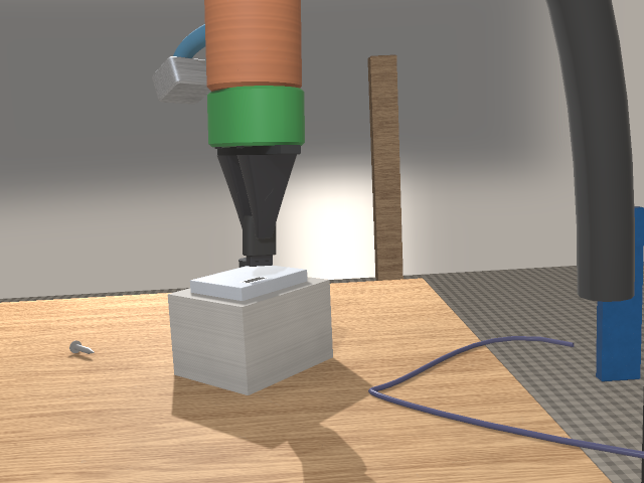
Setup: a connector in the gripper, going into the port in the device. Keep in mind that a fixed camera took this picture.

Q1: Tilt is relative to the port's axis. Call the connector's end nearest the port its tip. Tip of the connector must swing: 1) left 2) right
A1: 2
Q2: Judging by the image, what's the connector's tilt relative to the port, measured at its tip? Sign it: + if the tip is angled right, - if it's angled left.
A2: -3°
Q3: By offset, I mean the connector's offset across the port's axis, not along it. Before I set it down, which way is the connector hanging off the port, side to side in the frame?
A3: Right
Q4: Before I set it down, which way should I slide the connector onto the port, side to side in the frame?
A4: Left
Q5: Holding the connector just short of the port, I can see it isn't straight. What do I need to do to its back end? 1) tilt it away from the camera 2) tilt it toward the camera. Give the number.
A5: 2
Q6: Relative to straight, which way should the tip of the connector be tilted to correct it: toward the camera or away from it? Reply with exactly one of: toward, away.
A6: away
